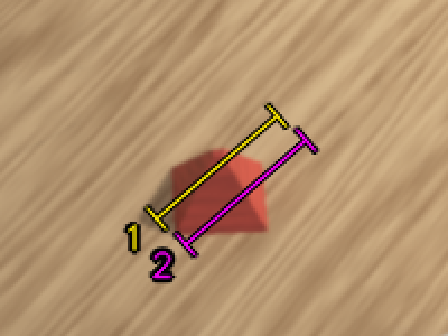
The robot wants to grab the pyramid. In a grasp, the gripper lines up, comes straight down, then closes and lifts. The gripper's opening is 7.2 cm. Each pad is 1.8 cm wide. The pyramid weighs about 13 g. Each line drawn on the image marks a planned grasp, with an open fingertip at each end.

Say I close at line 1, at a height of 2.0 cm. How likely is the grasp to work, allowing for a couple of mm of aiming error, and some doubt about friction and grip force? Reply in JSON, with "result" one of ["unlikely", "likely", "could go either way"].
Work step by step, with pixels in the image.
Open fingertips: (156, 218) and (277, 116)
Way in: clear.
The fingers overlap it by 0.8 cm from their tips.
They meet a corner or a slope.
That's too steep for friction to hold.
Answer: {"result": "unlikely"}
